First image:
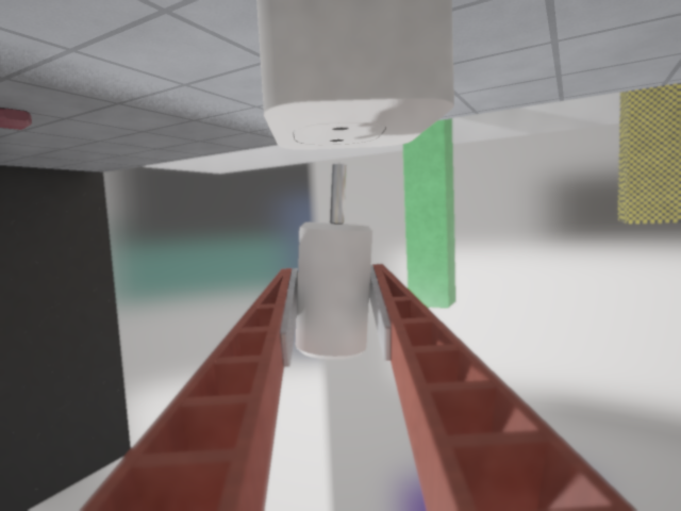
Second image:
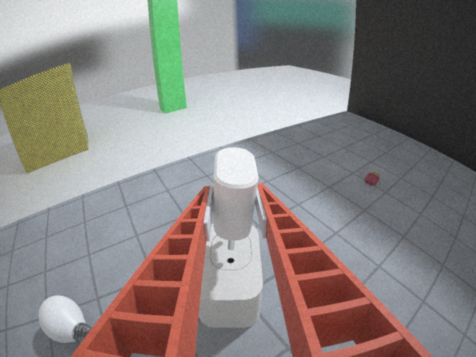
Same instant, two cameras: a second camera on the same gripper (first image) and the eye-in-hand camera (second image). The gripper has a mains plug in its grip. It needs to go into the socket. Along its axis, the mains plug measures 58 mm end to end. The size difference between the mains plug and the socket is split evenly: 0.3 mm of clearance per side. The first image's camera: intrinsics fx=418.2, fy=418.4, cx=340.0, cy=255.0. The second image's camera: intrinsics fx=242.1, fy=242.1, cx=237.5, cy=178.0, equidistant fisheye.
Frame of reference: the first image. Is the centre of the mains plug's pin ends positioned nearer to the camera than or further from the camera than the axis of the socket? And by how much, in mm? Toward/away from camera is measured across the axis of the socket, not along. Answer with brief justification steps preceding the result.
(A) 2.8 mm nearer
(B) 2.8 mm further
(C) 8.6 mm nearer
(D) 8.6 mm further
The first image: leading end at (338, 167), socket at (338, 135)
The second image: leading end at (230, 237), socket at (230, 249)
Let g be the gap along the axis, d the offset away from the first image's camera, and s the offset to the right in the first image
s ≈ -0.4 mm
In the first image it looks 9.9 mm out along the axis: 0.98 g + 0.18 d = 9.9
In the second image it looks 8.2 mm out along the axis: 0.63 g + 0.77 d + 0.01 s = 8.2
Solving: g = 9.6 mm, d = 2.8 mm
Answer: B
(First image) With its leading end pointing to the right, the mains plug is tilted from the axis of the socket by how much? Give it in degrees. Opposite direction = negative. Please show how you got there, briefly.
Leading end at (338, 167)
50 mm back along its center line: (331, 318)
If it were straight, that would be at (346, 318)
The difference has a component of 14.1 px to the left
At about 2.98 px/mm, that's 14.1 / 2.98 = 4.7 mm
Its tail end leans asin(4.7 / 50) = 5° that way, so its leading end points to the right
Answer: 5
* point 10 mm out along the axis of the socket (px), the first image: (340, 167)
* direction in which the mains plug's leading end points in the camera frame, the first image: [0.05, -0.99, -0.09]
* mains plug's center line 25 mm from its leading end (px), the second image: (232, 210)
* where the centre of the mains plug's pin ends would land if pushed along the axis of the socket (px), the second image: (231, 246)
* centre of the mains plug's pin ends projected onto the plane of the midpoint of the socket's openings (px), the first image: (337, 136)
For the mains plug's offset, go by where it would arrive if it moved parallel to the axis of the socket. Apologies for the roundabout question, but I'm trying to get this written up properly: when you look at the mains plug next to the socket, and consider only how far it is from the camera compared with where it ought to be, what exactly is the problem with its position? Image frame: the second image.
It's too far from the camera
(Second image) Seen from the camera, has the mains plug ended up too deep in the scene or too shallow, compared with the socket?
Too deep
